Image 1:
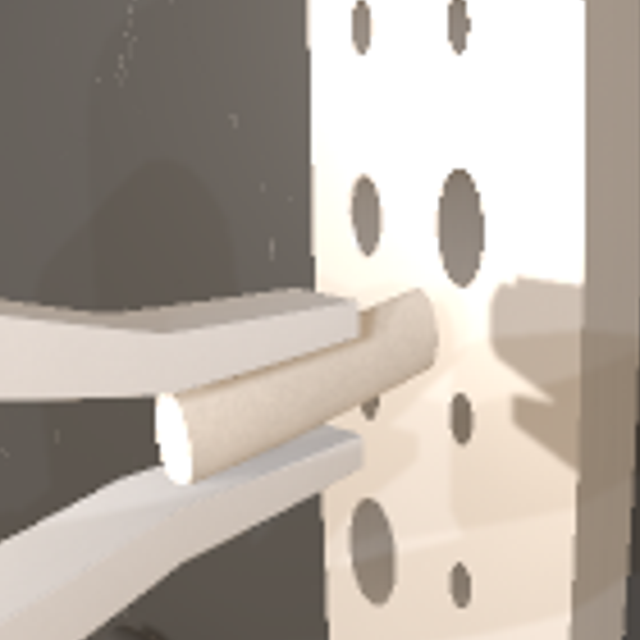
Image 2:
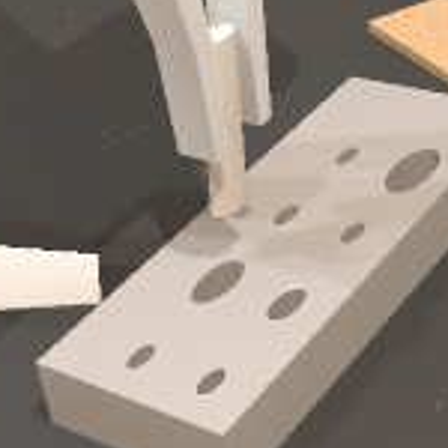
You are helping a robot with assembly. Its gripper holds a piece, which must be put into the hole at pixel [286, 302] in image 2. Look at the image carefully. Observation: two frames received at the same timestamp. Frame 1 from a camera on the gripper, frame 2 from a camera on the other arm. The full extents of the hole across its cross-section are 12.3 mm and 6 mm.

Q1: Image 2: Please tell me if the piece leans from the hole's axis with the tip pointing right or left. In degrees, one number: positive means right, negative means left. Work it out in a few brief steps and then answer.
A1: Tip at [229, 208]
30 mm back along its center line: [219, 86]
If it were straight, that would be at [212, 91]
The difference has a component of 8.0 px right
At about 4.69 px/mm, that's 8.0 / 4.69 = 1.7 mm
Its back end leans asin(1.7 / 30) = 3° that way, so its tip points left
Final answer: -3
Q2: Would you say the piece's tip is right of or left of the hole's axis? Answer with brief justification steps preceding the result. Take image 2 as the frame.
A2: Tip at [229, 208], hole at [286, 302]
Gap along the axis ≈ 12.1 mm
Pushed straight in, it lands at [236, 251]
Its miss has a component of 42.4 px left
Scale that way ≈ 4.47 px/mm
Offset = 42.4 / 4.47 = 9.5 mm
Final answer: left
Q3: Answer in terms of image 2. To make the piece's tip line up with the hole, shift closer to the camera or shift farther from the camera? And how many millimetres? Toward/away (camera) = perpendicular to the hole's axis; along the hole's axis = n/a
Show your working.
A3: Image 2: tip at [229, 208], hole at [286, 302]
Image 1: tip at [423, 328], hole at [364, 216]
Let g be the gap along the axis, d the offset away from image 2's camera, and s the offset to the right in image 2
s ≈ -9.5 mm
In image 2 it looks 22.8 mm out along the axis: 0.79 g + 0.61 d + 0.01 s = 22.8
In image 1 it looks 16.3 mm across the axis (down is positive): 0.92 d + 0.4 s = 16.3
Solving: g = 12.1 mm, d = 21.8 mm
Final answer: closer, 21.8 mm
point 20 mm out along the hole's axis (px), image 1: [268, 235]
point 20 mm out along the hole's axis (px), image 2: [276, 227]
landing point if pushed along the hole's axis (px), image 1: [476, 309]
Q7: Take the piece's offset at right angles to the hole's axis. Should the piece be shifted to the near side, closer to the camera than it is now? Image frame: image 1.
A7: No
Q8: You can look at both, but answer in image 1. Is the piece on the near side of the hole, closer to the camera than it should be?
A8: Yes
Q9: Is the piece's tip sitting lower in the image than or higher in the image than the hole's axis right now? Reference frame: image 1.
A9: lower
